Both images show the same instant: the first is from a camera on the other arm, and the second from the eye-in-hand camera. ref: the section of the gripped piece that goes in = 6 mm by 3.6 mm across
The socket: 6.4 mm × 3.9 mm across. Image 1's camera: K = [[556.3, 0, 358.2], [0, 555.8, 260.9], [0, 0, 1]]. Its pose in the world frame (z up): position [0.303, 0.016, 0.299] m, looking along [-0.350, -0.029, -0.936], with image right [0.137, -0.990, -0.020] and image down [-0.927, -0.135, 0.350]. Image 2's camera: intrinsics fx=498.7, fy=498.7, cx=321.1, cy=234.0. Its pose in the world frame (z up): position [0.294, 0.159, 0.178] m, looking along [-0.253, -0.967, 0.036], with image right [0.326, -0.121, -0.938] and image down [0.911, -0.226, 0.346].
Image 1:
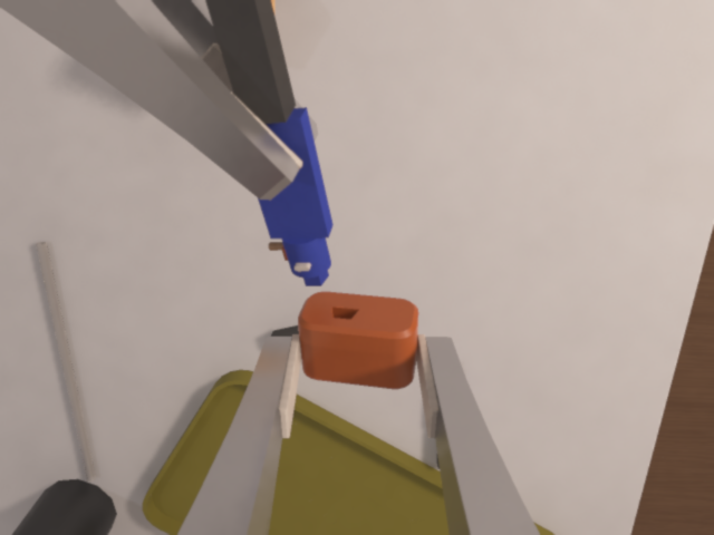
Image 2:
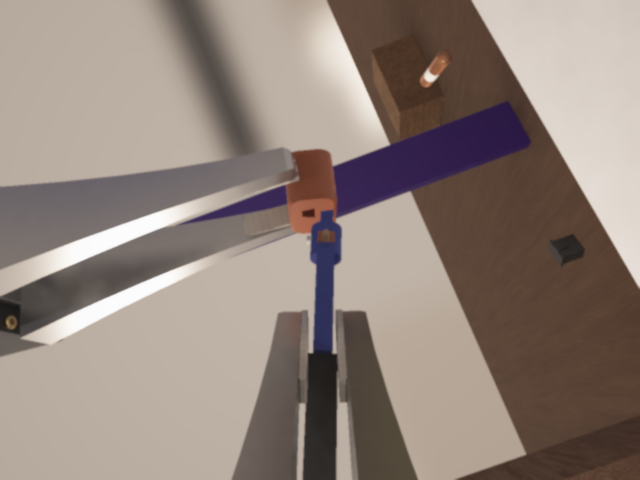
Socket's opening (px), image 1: (343, 313)
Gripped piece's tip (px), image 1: (315, 281)
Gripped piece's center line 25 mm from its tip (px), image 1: (290, 189)
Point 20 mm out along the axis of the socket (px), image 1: (340, 236)
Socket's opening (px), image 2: (308, 213)
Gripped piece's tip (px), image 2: (326, 214)
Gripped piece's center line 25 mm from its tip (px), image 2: (324, 296)
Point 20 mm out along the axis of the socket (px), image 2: (315, 276)
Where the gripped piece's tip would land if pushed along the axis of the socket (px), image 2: (325, 200)
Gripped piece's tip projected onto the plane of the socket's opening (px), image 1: (316, 296)
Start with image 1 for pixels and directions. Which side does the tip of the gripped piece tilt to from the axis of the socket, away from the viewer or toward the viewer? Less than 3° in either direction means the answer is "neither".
Away
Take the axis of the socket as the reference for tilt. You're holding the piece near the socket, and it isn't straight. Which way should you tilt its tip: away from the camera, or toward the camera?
toward
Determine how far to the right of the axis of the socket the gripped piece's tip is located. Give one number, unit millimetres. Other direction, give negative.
-6.1
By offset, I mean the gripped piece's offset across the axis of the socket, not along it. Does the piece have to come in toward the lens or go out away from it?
in
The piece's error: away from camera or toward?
Away from the camera.
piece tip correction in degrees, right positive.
-8
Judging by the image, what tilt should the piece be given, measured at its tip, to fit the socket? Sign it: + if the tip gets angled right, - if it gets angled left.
-8°
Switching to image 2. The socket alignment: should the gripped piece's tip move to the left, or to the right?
Left
